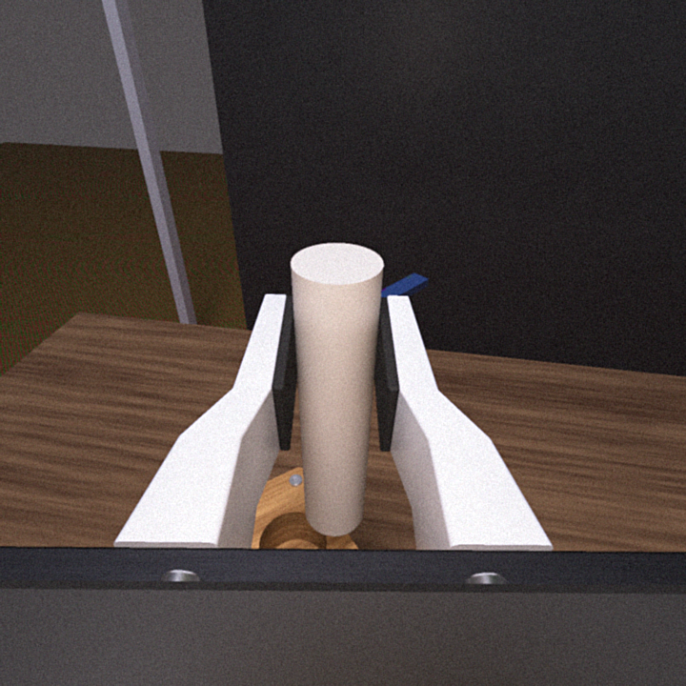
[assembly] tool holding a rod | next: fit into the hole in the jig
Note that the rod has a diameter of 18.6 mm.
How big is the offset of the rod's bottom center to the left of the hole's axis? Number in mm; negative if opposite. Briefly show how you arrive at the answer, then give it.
Bottom at [334, 508], hole at [293, 542]
Gap along the axis ≈ 13.2 mm
Pushed straight in, it lands at [334, 531]
Its miss has a component of 41.6 px right
Scale that way ≈ 3.03 px/mm
Offset = 41.6 / 3.03 = 13.7 mm
=> -13.7
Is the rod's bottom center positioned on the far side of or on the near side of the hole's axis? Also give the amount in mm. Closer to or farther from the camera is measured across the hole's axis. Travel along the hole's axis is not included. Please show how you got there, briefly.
Bottom at [334, 508], hole at [293, 542]
Gap along the axis ≈ 13.2 mm
Pushed straight in, it lands at [334, 531]
Its miss has a component of 8.4 px to the far side
Scale that way ≈ 2.88 px/mm
Offset = 8.4 / 2.88 = 2.9 mm
=> Far side, 2.9 mm
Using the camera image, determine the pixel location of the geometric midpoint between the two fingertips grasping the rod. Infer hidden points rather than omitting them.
[336, 328]
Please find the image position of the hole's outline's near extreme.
[293, 577]
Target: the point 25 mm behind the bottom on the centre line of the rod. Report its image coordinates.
[335, 457]
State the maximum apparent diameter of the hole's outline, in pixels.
69 px
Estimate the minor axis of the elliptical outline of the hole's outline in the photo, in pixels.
63 px
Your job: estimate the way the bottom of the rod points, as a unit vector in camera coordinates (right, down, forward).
[-0.01, 0.81, 0.59]
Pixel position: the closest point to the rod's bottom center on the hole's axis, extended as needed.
[290, 519]
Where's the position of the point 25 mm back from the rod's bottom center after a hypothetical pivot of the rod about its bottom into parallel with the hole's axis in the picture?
[335, 457]
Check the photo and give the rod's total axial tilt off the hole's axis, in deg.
0°
